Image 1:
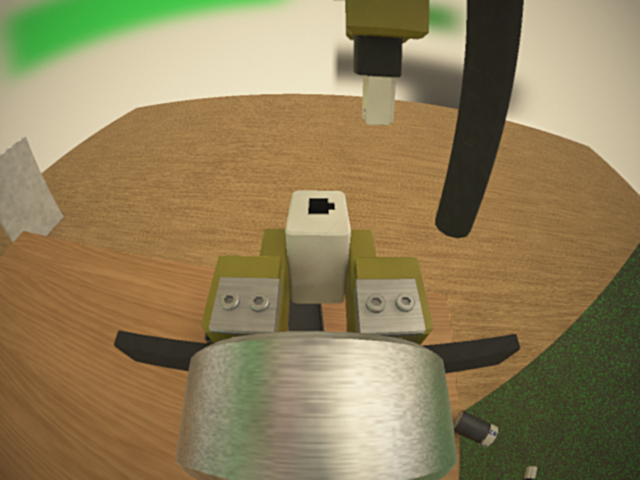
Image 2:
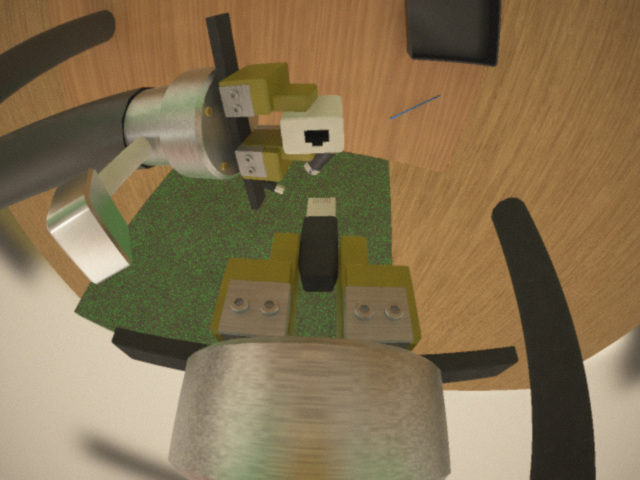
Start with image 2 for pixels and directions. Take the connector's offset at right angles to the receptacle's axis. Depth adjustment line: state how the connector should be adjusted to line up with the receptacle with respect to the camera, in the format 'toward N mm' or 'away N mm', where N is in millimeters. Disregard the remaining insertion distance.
toward 17.2 mm
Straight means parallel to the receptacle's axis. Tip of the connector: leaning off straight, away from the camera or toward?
Away
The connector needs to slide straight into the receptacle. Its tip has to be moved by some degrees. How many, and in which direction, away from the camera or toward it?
2 degrees, toward the camera.
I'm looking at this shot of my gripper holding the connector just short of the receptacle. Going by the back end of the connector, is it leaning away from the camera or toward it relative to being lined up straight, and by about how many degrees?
Toward the camera, 2°
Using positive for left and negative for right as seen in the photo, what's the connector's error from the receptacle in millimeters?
-4.1 mm
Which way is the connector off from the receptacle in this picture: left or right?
right
